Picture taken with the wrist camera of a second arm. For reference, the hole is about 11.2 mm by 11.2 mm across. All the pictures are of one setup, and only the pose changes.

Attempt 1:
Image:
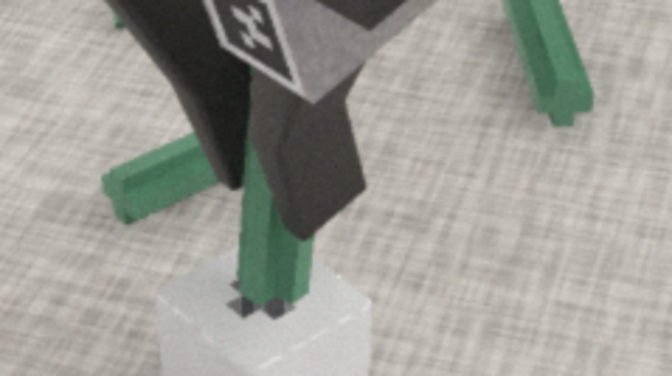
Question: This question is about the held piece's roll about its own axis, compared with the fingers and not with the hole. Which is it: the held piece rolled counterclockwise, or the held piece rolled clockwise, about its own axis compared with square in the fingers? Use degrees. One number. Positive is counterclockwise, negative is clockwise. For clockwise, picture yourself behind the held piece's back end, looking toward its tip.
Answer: 14
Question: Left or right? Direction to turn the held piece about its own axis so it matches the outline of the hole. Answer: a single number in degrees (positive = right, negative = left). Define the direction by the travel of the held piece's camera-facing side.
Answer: -14
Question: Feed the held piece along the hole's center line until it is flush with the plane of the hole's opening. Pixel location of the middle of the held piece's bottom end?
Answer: (272, 291)

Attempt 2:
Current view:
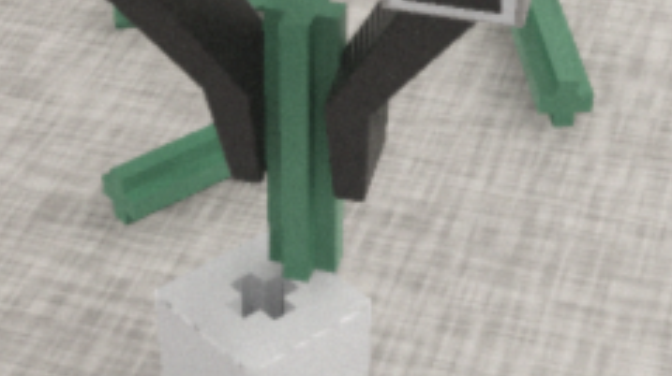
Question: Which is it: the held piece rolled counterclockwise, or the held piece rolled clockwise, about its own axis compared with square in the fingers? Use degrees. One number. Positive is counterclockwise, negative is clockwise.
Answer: 0
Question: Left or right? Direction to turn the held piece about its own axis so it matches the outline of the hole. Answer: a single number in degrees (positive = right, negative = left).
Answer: -33
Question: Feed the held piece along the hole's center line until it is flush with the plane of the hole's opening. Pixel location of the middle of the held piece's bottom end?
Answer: (305, 272)

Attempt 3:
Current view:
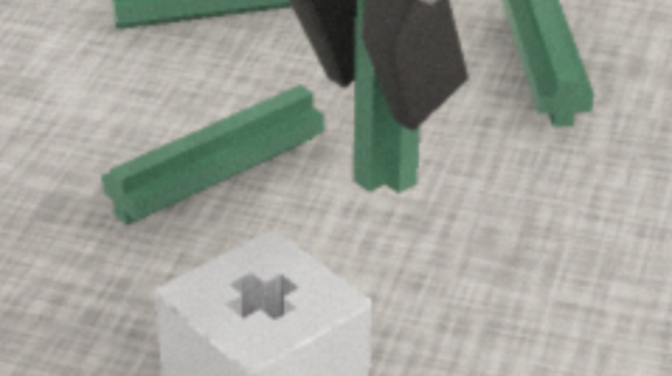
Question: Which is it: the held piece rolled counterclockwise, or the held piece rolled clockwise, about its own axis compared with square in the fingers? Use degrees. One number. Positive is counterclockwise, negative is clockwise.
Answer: 0
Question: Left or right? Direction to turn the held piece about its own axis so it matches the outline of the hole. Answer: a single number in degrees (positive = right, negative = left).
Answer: 0
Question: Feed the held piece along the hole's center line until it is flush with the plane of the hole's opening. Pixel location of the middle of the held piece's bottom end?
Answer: (385, 188)

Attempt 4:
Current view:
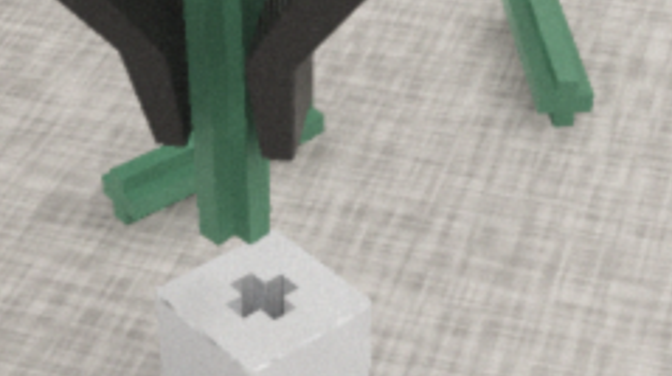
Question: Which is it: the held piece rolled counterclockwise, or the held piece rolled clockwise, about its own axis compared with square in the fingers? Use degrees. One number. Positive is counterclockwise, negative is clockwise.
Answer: -31
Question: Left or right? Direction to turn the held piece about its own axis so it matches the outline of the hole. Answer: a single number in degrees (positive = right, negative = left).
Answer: -5
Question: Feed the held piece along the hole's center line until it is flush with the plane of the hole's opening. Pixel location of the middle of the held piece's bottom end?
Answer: (237, 289)

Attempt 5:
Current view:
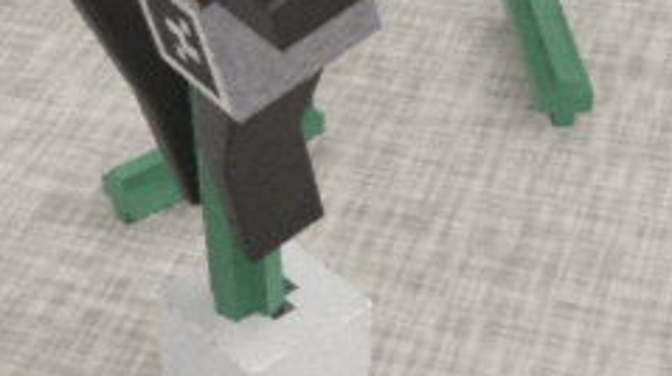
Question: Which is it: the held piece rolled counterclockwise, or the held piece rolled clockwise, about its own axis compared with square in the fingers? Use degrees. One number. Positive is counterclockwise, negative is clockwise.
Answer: 22
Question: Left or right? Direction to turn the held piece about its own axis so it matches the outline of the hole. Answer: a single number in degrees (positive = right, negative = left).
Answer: -16
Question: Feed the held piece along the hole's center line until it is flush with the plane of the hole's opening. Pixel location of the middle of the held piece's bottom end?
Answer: (247, 303)

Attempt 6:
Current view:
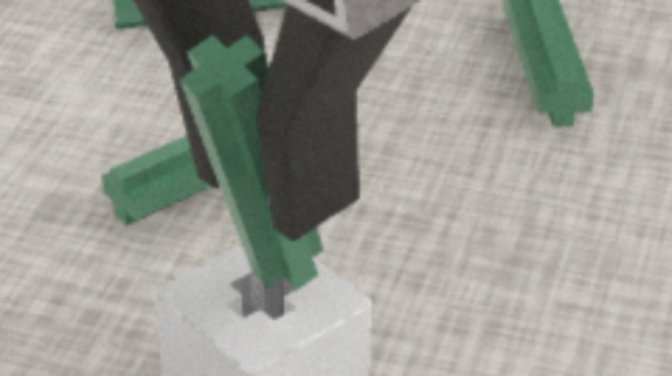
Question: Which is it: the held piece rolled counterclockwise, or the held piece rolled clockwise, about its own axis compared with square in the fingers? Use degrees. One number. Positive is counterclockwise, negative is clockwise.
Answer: -9
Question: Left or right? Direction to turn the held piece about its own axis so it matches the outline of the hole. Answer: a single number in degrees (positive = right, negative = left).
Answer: 7
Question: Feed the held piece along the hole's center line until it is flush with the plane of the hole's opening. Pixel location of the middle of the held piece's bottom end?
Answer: (288, 283)

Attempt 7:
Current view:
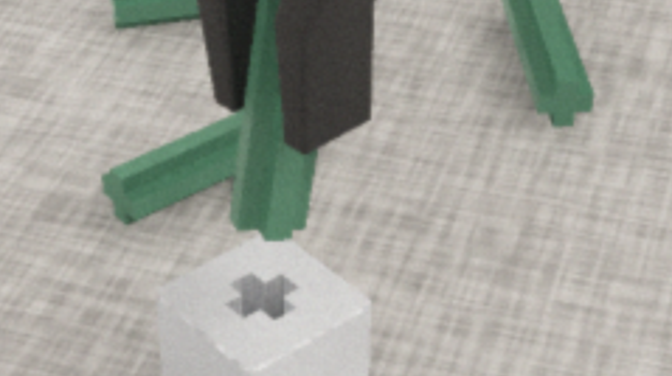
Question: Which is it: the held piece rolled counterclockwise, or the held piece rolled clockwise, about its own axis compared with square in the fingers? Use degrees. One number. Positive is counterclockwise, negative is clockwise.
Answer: -23
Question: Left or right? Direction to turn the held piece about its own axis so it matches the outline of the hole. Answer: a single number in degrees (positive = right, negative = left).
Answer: 23
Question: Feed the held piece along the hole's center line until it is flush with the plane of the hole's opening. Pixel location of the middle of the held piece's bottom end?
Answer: (268, 287)

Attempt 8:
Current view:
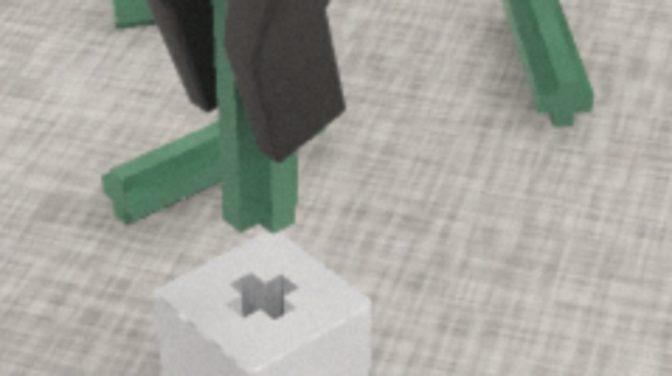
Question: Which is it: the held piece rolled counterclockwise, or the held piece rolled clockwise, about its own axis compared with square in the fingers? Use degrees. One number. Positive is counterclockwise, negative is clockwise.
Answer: 0
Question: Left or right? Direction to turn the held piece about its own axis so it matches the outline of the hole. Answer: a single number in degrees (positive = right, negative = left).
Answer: 0
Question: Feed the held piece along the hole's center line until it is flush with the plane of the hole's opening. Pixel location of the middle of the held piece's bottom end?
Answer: (262, 295)
